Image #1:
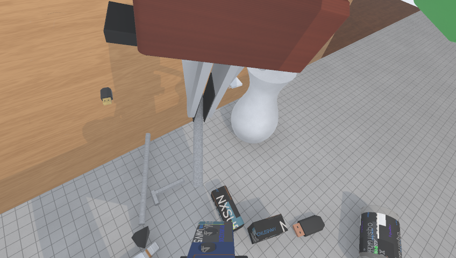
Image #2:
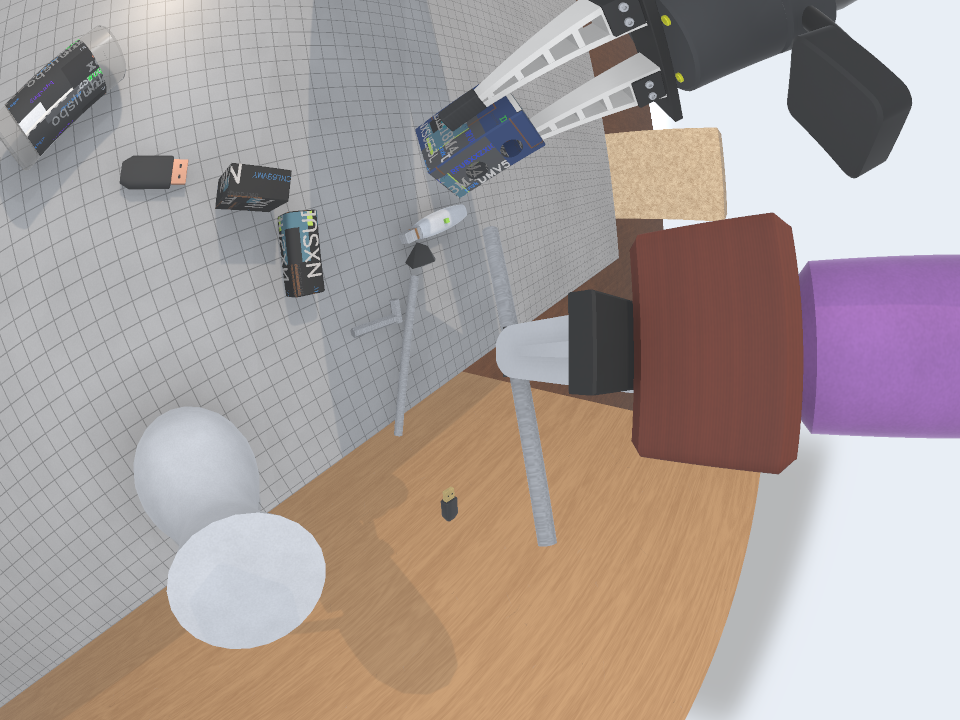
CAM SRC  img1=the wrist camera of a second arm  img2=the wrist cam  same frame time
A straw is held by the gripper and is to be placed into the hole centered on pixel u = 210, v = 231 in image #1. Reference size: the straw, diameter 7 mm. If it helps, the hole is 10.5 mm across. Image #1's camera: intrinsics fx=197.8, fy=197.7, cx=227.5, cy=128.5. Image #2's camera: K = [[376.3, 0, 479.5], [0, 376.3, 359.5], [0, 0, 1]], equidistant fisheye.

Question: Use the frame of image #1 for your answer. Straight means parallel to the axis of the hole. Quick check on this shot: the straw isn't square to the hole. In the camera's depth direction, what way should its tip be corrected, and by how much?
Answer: Away from the camera, 8.1°

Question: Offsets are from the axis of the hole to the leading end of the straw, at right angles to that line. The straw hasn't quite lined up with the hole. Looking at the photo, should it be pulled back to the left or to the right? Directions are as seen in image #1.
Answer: It should be pulled back to the right.

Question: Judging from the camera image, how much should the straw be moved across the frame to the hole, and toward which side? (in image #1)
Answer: 8.4 mm toward the right

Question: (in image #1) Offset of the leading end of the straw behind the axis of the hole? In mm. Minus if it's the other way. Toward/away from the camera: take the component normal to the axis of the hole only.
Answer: 8.7

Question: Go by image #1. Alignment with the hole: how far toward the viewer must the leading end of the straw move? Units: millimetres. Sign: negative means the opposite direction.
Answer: 8.7
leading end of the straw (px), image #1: x=197, y=186
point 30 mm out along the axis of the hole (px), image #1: x=210, y=184
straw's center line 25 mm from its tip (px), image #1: x=198, y=150
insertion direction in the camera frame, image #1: [0.00, 1.00, -0.05]
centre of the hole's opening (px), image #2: x=477, y=170
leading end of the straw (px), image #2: x=490, y=230
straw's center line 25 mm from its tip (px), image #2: x=500, y=281
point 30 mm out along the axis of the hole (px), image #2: x=496, y=217
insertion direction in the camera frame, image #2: [-0.26, -0.91, 0.33]
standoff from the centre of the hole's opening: 26.9 mm
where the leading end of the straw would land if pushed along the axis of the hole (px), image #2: x=474, y=189
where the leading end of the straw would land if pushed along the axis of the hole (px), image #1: x=197, y=226

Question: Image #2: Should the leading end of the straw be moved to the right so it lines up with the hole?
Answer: yes

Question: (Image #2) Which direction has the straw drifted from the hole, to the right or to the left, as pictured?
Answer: It has drifted to the left.

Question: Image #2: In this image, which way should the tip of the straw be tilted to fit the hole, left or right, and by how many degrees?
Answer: Left, 7.3 degrees
